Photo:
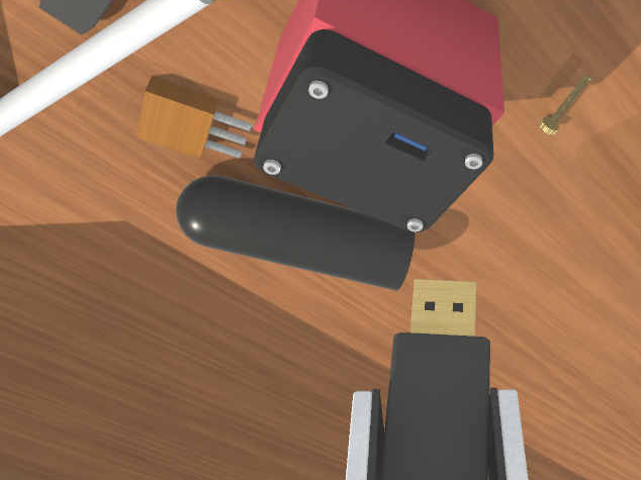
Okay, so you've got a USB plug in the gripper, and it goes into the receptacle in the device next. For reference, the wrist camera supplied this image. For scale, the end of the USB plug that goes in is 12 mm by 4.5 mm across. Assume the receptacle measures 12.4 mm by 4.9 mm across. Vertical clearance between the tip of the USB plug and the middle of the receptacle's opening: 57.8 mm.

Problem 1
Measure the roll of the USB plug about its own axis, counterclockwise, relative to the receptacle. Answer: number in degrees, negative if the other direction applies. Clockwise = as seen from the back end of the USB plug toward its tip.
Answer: +32
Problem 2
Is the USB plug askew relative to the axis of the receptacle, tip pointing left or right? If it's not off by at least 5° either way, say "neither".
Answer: neither
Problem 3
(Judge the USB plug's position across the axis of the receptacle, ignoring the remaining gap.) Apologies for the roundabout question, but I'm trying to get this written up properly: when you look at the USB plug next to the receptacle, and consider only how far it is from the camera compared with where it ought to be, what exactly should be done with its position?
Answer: Move it farther from the camera
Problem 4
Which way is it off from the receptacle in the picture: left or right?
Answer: Right
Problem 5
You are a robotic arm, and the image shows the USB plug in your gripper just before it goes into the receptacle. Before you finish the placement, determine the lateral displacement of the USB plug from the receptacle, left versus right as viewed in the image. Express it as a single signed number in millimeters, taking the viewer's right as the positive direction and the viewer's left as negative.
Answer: +9.5 mm
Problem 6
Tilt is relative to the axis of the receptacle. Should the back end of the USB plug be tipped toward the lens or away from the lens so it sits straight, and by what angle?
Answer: Toward the lens, 9°
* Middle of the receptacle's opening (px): (409, 146)
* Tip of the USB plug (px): (445, 284)
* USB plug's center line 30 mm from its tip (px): (436, 440)
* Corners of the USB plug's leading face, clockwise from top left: (414, 278), (476, 281), (475, 291), (415, 288)
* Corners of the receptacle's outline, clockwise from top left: (393, 131), (433, 149), (424, 160), (384, 143)
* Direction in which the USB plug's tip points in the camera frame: [0.08, -0.86, 0.51]
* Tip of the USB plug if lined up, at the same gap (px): (397, 330)
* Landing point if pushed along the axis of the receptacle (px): (447, 95)
